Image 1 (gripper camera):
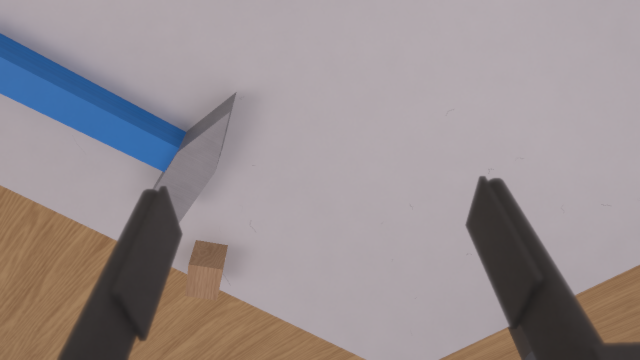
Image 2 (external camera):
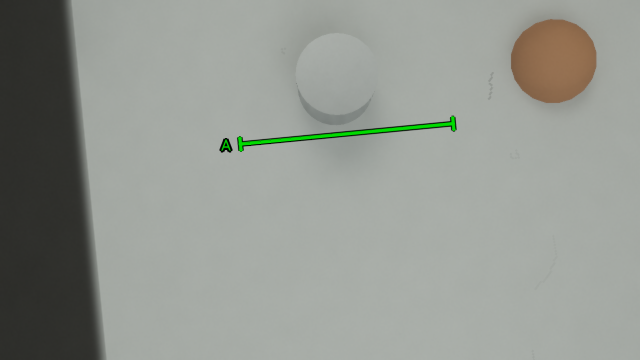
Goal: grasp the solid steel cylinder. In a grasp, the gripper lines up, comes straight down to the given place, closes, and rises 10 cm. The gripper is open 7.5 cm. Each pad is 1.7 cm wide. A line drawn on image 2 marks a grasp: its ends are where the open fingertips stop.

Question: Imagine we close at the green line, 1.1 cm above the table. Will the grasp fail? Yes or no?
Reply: Yes
